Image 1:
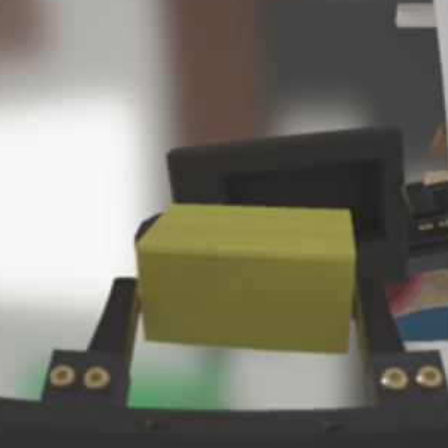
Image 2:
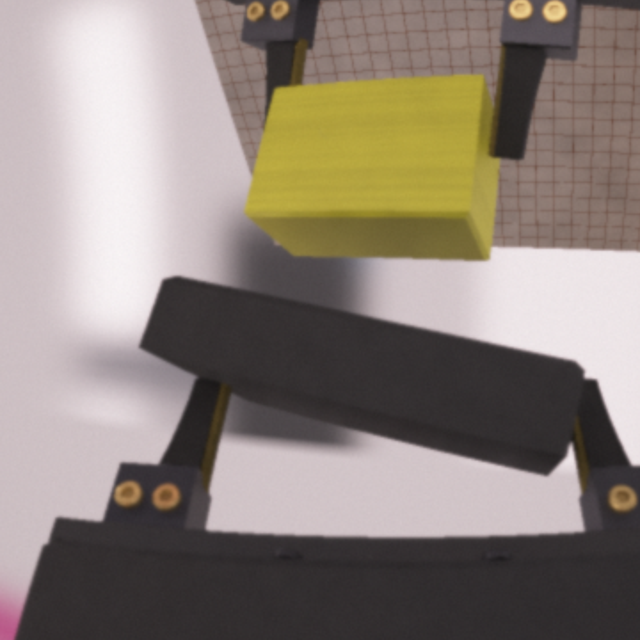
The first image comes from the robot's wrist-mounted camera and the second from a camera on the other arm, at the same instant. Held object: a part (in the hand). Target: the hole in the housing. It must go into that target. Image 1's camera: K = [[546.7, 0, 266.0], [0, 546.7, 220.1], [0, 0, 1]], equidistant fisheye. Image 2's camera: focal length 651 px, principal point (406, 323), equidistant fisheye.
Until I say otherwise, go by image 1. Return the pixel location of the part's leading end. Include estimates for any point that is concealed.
(259, 248)
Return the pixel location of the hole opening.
(307, 209)
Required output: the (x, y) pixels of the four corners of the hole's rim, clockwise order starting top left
(222, 177), (382, 160), (386, 240), (233, 257)
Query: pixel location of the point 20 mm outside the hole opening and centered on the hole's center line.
(312, 226)
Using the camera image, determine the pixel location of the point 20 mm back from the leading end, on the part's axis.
(251, 275)
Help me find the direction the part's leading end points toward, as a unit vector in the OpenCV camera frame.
[0.10, -0.32, 0.94]
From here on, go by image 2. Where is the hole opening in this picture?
(412, 361)
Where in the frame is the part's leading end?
(368, 238)
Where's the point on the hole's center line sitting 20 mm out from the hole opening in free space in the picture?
(434, 279)
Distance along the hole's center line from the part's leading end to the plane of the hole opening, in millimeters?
25.6 mm
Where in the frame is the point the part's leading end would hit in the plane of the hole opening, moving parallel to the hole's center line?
(337, 341)
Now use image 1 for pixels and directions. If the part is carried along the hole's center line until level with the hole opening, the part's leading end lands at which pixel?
(259, 224)
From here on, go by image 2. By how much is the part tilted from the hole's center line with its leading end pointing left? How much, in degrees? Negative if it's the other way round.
-7
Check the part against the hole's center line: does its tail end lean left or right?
left
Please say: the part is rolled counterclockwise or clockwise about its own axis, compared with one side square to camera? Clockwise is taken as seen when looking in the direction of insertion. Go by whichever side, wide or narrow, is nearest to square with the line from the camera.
clockwise
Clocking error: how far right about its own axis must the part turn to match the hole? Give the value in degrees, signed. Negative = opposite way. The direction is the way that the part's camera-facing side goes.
7
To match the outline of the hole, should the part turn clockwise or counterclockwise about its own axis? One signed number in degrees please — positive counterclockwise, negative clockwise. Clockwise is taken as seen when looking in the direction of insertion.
7
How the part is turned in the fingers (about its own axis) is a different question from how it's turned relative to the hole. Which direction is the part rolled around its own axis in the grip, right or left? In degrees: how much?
0 degrees
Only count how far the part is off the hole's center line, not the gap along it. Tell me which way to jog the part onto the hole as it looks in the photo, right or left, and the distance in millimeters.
Right, 17.5 millimeters
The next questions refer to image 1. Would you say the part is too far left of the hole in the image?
Yes
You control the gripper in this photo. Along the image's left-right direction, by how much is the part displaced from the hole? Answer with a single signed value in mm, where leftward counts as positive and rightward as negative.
+17.3 mm
